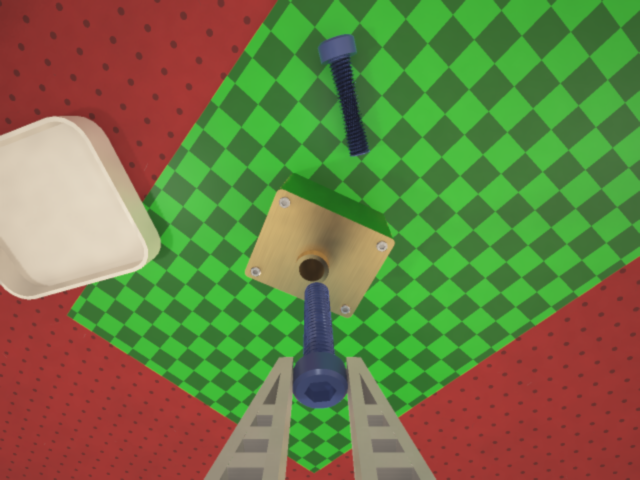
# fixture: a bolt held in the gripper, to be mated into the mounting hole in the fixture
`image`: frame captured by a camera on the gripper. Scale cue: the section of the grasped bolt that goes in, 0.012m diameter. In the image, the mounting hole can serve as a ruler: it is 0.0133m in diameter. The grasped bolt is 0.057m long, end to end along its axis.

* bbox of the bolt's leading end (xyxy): [304, 281, 328, 301]
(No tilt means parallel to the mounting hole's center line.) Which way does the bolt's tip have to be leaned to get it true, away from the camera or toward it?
Away
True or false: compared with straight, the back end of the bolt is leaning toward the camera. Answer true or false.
false
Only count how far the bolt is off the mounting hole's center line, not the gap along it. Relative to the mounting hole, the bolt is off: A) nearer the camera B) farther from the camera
B
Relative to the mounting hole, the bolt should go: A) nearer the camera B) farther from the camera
A
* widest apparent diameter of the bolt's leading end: 23 px
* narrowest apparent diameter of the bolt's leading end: 19 px
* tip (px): (316, 291)
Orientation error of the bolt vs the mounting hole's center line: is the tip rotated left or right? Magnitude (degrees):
6° left
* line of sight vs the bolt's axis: 35°
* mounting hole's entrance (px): (311, 270)
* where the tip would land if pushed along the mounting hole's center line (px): (318, 279)
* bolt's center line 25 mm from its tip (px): (317, 326)
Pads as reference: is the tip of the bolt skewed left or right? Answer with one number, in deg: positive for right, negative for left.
-2
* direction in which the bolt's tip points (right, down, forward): [-0.03, -0.43, 0.90]
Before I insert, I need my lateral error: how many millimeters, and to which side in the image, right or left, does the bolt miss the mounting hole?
4.3 mm, right
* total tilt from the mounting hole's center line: 7°
